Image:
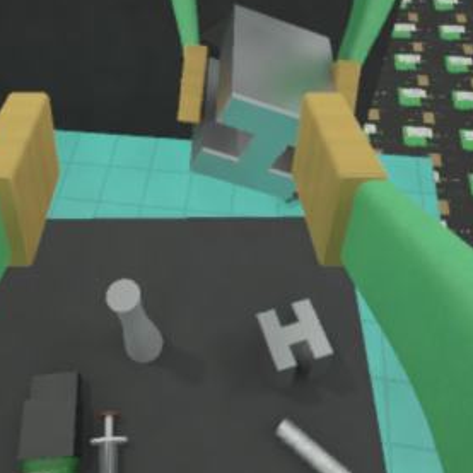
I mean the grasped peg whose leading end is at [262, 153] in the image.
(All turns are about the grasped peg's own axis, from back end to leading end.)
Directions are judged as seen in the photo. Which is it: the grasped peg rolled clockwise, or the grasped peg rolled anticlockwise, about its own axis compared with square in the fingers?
clockwise
